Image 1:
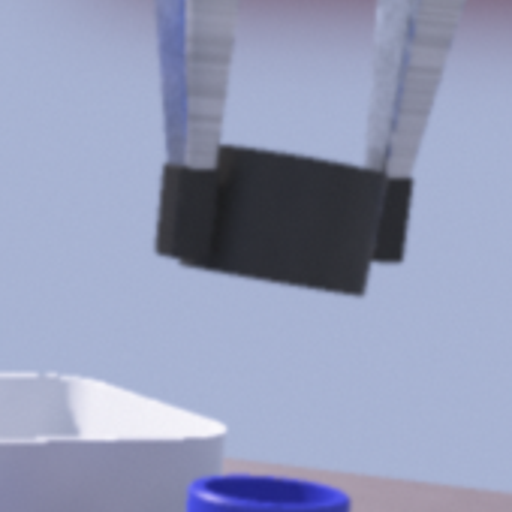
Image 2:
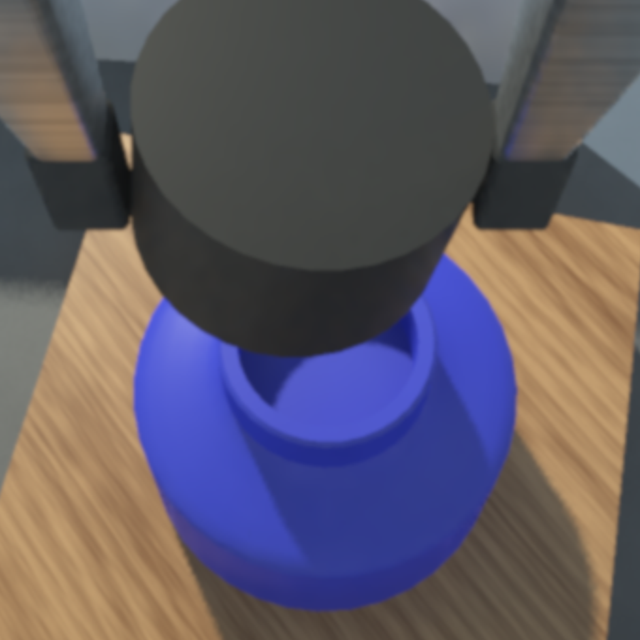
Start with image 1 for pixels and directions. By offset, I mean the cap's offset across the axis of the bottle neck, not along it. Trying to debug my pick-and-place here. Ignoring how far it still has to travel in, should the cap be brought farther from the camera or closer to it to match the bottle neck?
Farther
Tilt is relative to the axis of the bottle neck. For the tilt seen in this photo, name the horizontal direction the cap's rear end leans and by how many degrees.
Right, 6°
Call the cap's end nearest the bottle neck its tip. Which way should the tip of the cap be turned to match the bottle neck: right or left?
Right
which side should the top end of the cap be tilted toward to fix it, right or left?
left
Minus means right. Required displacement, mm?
-3.8 mm
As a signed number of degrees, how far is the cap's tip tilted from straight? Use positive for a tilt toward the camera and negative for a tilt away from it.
+4°
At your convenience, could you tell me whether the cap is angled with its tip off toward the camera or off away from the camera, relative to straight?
Toward
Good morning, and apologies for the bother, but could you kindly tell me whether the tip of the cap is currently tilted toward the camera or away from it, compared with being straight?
Toward
